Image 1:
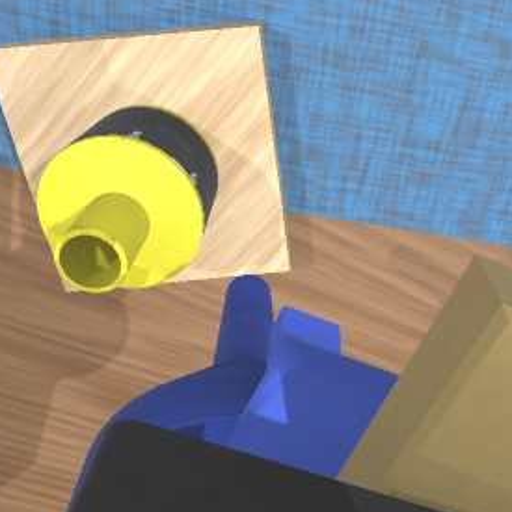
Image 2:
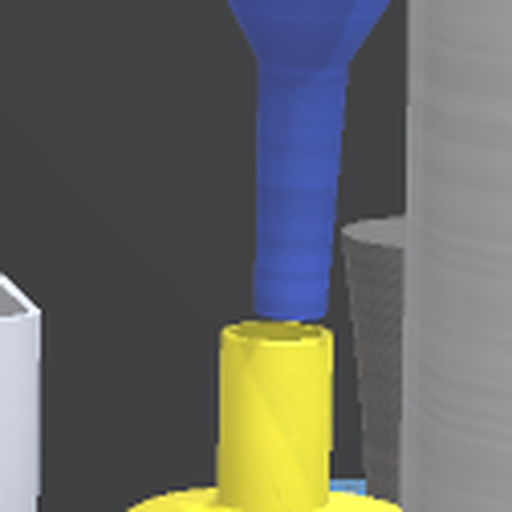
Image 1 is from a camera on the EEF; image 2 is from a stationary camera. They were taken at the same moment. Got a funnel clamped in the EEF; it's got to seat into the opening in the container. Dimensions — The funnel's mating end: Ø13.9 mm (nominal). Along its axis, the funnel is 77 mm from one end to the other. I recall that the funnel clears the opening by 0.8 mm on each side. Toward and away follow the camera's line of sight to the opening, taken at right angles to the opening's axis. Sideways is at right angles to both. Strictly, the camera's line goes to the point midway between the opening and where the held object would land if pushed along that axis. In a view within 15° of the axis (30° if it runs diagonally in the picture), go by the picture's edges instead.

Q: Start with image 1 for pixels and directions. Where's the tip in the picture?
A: (248, 294)
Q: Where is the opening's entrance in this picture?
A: (90, 262)
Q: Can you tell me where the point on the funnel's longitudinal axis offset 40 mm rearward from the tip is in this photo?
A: (245, 388)
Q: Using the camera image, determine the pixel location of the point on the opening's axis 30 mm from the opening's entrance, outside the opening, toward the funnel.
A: (49, 321)
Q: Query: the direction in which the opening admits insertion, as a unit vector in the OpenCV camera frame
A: [-0.06, -0.50, 0.86]
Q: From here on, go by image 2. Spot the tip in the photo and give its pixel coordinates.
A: (290, 311)
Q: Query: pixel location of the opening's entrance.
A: (277, 332)
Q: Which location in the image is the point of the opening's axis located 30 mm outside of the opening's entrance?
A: (281, 152)
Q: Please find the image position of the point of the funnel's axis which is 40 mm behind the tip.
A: (303, 57)
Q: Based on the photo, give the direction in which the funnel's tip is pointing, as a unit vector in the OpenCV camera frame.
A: [-0.04, 0.98, 0.19]
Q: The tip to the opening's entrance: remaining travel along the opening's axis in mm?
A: 10.9 mm
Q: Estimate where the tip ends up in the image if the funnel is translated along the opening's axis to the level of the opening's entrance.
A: (288, 381)
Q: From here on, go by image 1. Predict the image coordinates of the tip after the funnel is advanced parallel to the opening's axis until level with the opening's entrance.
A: (251, 274)
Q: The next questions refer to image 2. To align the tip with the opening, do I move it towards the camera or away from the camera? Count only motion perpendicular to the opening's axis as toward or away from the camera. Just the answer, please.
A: Away
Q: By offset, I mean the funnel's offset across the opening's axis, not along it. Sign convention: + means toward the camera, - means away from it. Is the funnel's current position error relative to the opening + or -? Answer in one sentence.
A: The error is +.
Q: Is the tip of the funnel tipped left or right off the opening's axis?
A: Left
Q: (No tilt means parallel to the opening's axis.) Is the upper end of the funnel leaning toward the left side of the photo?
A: No
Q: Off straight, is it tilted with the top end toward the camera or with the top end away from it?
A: Top toward
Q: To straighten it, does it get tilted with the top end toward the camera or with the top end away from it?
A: Top away
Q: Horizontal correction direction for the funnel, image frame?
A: left
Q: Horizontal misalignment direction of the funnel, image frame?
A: right
